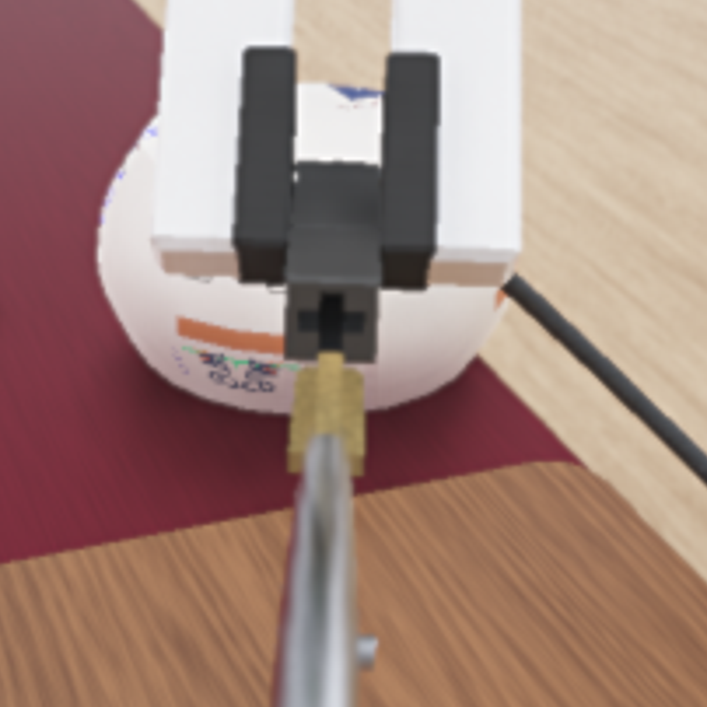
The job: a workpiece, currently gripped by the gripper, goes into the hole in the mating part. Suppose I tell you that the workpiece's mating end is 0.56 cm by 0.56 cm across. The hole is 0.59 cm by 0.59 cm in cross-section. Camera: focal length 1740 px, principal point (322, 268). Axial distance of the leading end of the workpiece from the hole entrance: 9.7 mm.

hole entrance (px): (331, 322)
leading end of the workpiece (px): (330, 373)
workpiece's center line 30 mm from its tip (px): (319, 597)
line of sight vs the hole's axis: 25.4°
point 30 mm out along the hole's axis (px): (324, 500)
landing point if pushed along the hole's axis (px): (331, 322)

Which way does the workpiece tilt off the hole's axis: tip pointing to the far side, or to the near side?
near side

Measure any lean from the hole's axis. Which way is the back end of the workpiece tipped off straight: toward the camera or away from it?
The back end is tipped away from the camera.
